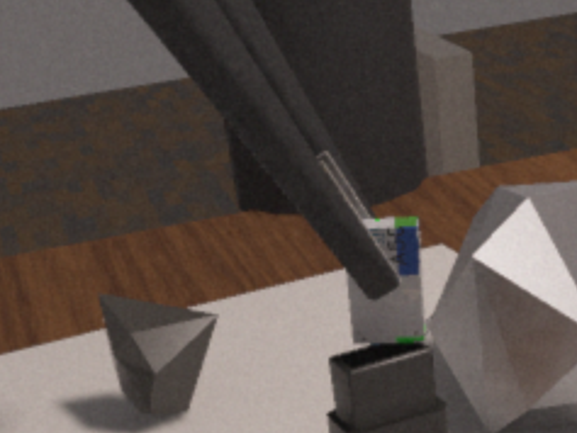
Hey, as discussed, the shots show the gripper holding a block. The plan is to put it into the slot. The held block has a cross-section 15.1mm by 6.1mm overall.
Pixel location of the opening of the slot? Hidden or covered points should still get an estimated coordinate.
x=379, y=352
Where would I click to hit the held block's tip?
x=389, y=337
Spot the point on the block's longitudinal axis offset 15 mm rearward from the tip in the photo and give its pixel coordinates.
x=384, y=270
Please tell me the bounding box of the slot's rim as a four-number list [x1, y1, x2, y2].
[336, 336, 423, 368]
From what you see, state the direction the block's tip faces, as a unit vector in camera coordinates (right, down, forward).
[0.08, 0.85, 0.52]
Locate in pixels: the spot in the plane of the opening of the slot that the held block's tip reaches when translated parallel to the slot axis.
x=390, y=343
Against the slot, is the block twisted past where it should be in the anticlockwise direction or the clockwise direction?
clockwise
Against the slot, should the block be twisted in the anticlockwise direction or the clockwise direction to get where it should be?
anticlockwise
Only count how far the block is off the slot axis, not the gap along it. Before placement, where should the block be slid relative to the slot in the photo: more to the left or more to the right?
It should be slid more to the left.
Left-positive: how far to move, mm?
2.4 mm
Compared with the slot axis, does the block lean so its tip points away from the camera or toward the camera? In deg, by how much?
1 degree away
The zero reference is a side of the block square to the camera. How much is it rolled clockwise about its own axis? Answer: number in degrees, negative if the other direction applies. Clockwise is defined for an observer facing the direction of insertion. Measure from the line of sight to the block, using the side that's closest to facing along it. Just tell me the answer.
5
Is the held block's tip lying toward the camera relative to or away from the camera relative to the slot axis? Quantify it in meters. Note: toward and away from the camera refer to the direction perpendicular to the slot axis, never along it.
0.0041 m away
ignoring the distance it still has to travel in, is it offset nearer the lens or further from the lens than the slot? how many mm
further from the lens, 4.1 mm
